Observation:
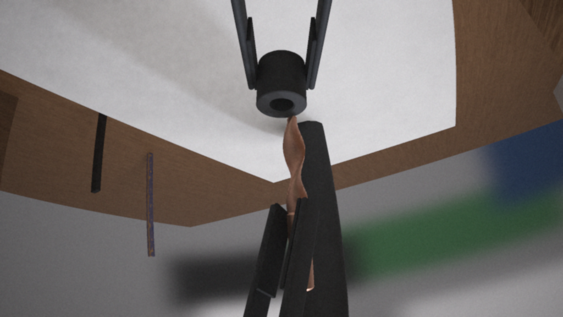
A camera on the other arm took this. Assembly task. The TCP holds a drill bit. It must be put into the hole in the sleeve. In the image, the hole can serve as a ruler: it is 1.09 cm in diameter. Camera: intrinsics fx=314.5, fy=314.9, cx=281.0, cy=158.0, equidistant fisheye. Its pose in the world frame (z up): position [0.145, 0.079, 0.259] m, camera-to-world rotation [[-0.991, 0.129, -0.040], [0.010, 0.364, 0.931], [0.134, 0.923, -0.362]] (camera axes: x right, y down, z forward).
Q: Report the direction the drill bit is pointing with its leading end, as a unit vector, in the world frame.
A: [-0.07, -0.19, -0.98]

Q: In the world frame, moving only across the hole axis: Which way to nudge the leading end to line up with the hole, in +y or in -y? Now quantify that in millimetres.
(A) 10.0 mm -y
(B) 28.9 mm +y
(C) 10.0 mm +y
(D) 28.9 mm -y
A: A

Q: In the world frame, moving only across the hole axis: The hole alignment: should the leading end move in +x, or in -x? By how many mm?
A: 4.7 mm +x

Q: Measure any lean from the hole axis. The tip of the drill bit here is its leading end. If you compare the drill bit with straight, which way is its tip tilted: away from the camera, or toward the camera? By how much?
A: Toward the camera, 12 degrees

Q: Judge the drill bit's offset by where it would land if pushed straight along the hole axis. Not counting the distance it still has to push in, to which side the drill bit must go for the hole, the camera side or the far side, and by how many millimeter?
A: To the camera side, 10.1 mm.

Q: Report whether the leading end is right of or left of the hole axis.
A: Right

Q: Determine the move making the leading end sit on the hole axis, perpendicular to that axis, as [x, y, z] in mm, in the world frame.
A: [4.7, -10.0, -0.9]

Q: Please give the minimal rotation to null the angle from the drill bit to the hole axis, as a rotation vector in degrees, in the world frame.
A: [12, 3, -2]

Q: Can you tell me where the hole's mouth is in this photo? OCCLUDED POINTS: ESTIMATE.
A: (281,105)

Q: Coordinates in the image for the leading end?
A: (291,119)

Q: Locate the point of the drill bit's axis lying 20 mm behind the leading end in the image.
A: (294,160)

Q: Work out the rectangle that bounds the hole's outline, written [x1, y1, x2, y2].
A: [269, 99, 293, 112]

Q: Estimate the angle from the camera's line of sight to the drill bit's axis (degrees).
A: 73

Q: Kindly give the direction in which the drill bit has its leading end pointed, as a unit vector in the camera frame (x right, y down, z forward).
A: [-0.06, -0.98, 0.18]

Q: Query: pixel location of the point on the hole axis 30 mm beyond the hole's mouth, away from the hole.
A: (281,168)

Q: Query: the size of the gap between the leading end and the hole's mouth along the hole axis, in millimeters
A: 1.2

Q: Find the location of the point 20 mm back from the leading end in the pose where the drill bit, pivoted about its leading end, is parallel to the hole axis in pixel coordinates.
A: (292,158)

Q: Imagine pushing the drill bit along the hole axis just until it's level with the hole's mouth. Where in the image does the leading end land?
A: (291,117)

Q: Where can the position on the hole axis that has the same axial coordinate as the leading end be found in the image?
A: (281,108)
